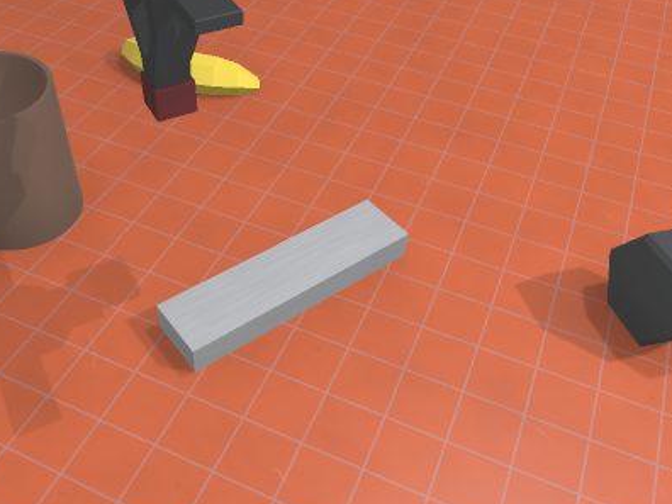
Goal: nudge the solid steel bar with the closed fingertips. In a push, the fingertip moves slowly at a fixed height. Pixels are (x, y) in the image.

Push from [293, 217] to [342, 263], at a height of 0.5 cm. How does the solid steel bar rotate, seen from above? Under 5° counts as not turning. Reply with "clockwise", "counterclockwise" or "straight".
clockwise
